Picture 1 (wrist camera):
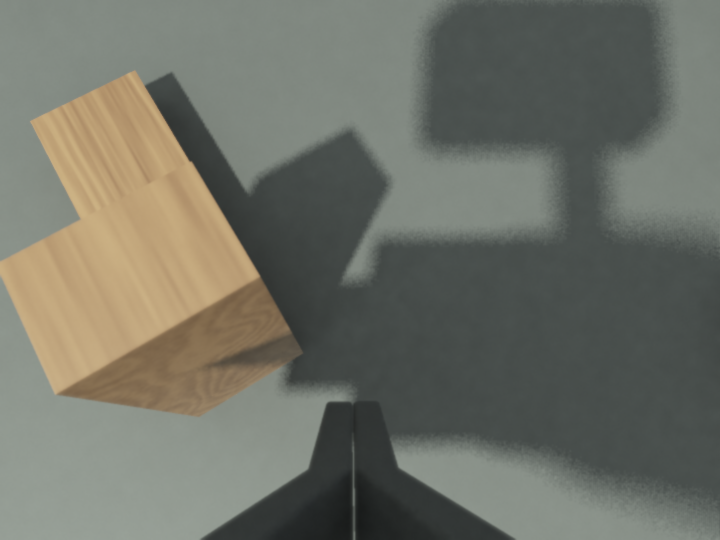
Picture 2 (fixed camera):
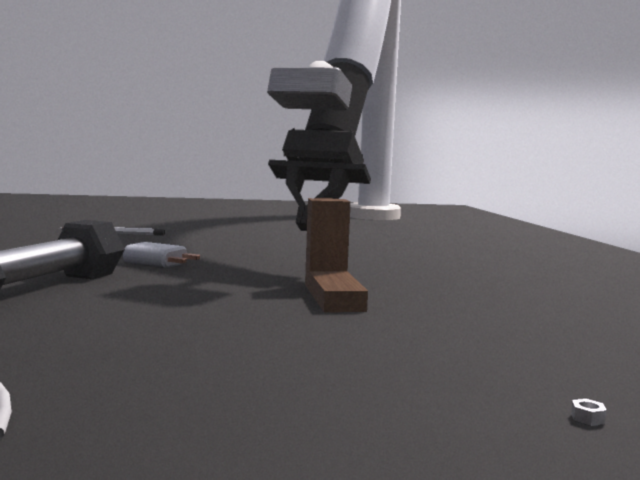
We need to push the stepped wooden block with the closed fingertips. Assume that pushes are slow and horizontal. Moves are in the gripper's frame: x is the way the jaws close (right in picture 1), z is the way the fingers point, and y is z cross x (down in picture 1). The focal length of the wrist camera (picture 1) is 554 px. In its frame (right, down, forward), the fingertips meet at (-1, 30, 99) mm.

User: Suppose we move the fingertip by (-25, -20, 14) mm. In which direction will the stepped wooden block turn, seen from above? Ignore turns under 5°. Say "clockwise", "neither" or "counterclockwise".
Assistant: neither

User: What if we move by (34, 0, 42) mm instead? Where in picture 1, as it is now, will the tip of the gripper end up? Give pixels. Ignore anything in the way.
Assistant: (488, 336)

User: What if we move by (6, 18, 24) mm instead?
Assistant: (380, 441)

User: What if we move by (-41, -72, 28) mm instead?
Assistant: (128, 19)

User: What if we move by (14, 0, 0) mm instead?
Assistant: (431, 436)
